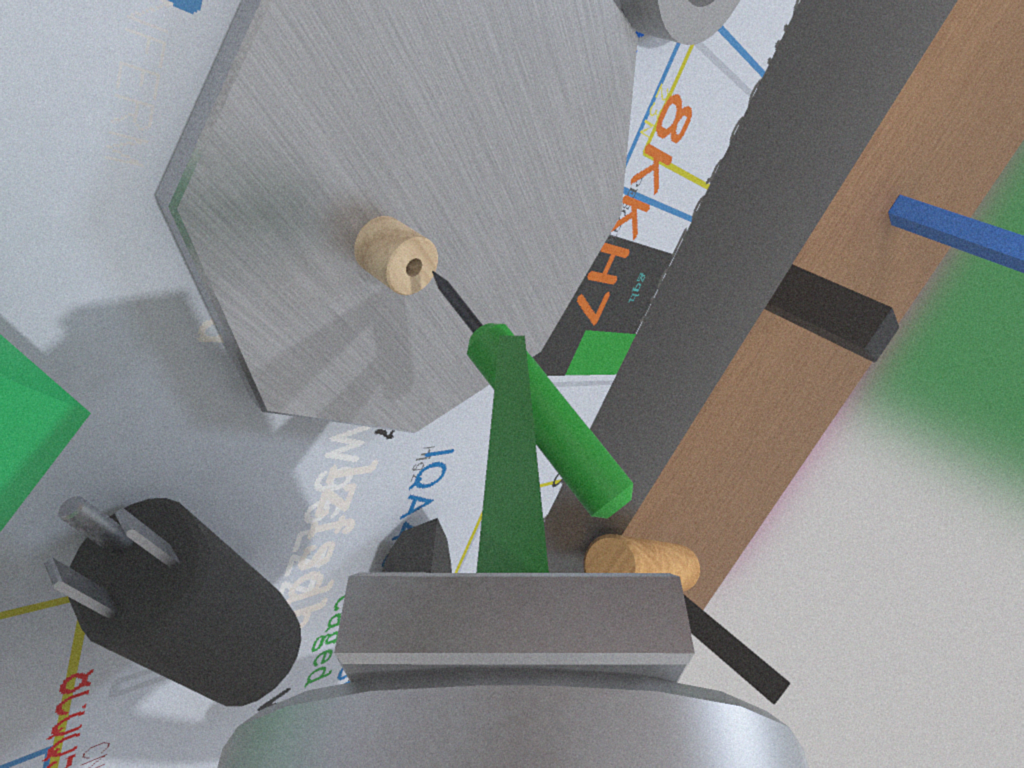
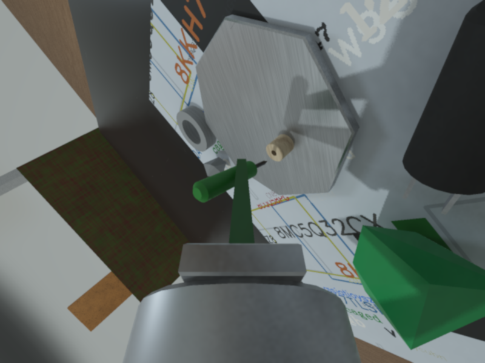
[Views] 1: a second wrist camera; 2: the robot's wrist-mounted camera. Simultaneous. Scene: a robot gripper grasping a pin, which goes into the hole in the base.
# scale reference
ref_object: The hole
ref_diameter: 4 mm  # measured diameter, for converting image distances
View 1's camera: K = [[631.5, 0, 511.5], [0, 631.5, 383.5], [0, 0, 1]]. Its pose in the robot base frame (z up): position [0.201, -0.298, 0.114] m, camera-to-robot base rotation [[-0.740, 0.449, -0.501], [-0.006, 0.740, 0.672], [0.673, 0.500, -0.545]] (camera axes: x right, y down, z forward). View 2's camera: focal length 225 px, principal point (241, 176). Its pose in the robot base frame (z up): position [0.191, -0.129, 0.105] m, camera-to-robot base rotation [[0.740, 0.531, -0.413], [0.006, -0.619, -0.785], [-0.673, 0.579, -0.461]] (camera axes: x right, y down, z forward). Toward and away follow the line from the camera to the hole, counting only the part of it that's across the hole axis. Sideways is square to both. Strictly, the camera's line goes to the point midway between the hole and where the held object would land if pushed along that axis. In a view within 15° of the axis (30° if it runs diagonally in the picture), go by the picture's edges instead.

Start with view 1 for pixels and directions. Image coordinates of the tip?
(432, 271)
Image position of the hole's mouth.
(414, 267)
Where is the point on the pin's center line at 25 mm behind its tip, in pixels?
(509, 368)
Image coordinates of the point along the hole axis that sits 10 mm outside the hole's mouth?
(444, 288)
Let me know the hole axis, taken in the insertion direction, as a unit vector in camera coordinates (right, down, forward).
[-0.67, -0.50, 0.55]
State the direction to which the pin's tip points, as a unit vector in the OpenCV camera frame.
[-0.60, -0.77, 0.24]
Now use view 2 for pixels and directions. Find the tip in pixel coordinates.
(267, 161)
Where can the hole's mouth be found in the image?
(273, 153)
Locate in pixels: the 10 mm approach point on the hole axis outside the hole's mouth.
(263, 162)
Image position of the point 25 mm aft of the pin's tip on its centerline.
(242, 172)
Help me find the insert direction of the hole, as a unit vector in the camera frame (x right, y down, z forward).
[0.67, -0.58, 0.46]
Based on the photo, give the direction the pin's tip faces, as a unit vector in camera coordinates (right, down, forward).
[0.60, -0.29, 0.75]
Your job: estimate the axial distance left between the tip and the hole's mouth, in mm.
6
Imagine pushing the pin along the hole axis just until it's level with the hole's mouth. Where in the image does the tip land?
(273, 155)
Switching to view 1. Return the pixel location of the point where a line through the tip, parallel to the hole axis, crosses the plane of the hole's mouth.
(413, 258)
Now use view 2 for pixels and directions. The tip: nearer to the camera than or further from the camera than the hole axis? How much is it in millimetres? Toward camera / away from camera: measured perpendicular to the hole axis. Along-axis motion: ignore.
2 mm further
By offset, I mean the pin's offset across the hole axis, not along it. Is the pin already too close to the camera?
No
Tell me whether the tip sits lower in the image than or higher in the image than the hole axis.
lower
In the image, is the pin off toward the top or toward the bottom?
Bottom
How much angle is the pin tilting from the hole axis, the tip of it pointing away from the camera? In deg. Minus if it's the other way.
22
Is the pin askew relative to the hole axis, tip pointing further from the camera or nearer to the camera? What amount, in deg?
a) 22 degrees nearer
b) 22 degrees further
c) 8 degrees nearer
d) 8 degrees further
b
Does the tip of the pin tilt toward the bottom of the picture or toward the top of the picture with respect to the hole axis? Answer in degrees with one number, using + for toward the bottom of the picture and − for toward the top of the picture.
9
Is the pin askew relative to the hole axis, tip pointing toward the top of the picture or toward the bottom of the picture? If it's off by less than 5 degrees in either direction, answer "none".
down
